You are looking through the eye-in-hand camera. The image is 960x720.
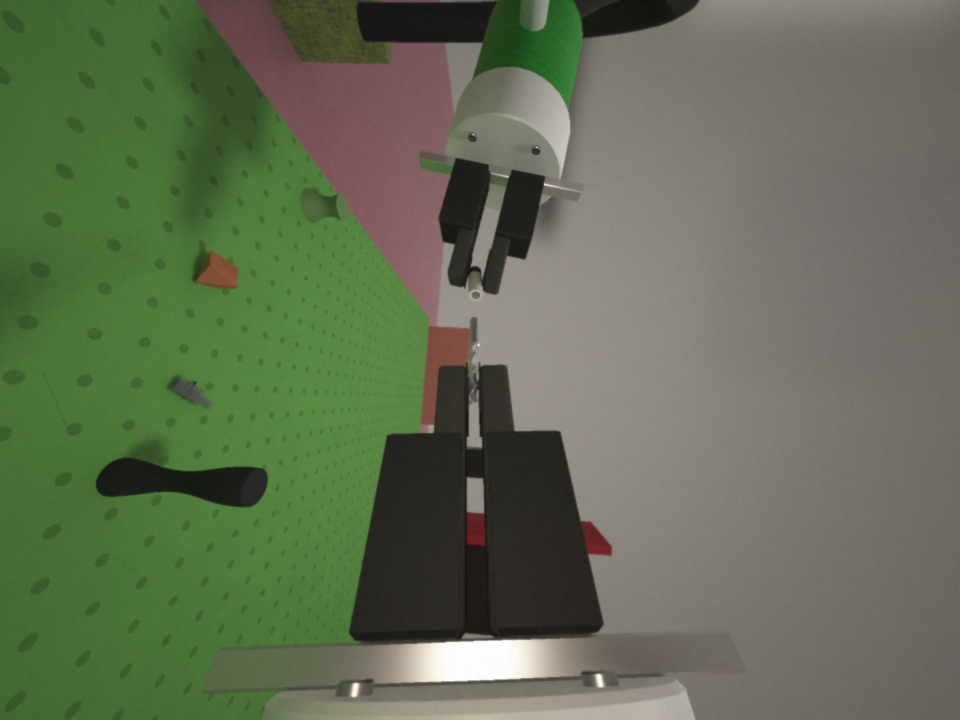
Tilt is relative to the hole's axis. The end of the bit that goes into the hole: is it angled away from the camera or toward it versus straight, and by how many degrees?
Away from the camera, 19°
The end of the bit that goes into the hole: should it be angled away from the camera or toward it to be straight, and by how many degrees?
Toward the camera, 19°
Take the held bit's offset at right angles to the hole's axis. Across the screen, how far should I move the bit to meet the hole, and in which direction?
1.0 mm to the right
